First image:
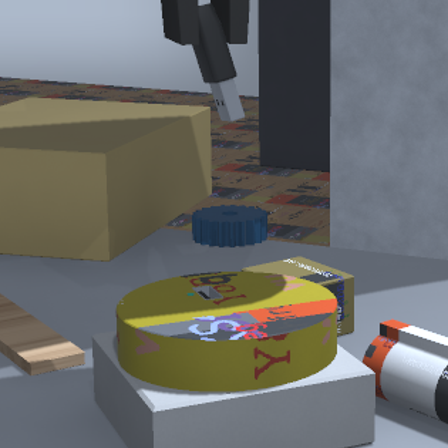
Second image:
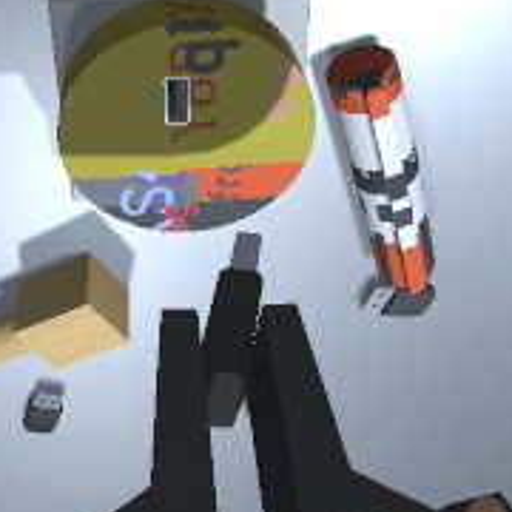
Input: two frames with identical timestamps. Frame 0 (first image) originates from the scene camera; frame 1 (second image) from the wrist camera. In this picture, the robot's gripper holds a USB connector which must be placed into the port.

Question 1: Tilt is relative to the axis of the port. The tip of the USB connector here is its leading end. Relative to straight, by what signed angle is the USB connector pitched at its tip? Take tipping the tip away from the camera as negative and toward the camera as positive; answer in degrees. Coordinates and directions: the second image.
-11°

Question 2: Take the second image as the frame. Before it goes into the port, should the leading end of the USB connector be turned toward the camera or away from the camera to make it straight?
toward

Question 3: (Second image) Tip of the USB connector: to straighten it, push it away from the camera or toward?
Toward

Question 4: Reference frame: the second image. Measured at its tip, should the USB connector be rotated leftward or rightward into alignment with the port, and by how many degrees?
Leftward, 13°

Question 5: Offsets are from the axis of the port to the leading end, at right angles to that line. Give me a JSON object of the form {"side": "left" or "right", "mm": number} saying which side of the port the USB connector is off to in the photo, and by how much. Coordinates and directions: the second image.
{"side": "right", "mm": 8.8}

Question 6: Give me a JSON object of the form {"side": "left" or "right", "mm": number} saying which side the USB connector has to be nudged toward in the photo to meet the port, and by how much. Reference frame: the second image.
{"side": "left", "mm": 8.8}

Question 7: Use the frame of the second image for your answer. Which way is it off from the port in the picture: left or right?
Right
